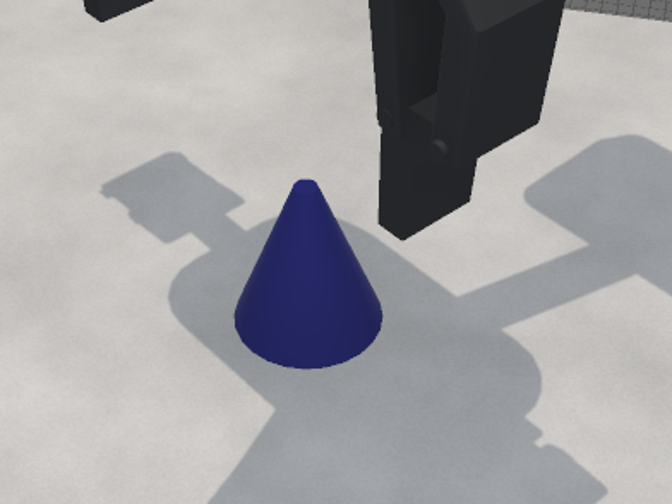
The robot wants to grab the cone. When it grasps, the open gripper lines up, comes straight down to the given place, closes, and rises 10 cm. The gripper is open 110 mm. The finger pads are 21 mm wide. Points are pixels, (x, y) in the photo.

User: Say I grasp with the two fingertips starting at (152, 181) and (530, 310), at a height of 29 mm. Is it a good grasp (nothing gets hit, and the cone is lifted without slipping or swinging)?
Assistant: Yes
